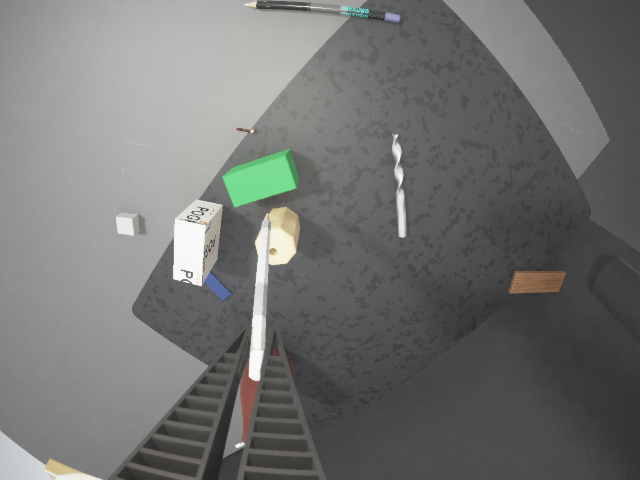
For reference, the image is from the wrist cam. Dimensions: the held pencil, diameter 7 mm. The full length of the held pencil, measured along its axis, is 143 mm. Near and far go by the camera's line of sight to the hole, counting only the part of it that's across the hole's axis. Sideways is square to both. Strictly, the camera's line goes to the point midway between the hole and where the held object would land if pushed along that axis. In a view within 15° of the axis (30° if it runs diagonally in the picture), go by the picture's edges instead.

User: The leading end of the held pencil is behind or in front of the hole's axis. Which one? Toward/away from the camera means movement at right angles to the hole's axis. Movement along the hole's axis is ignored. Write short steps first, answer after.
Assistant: Leading end at [267, 213], hole at [273, 251]
Gap along the axis ≈ 18.2 mm
Pushed straight in, it lands at [270, 206]
Its miss has a component of 42.1 px toward the viewer
Scale that way ≈ 1.07 px/mm
Offset = 42.1 / 1.07 = 39.3 mm
=> In front
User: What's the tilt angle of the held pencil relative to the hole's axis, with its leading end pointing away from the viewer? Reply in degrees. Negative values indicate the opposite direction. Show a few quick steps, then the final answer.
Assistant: Leading end at [267, 213]
50 mm back along its center line: [264, 252]
If it were straight, that would be at [255, 241]
The difference has a component of 8.4 px away from the viewer
At about 1.36 px/mm, that's 8.4 / 1.36 = 6.2 mm
Its back end leans asin(6.2 / 50) = 7° that way, so its leading end points toward the viewer
=> -7
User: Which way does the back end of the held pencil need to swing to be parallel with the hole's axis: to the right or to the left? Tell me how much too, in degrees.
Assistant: 9° left
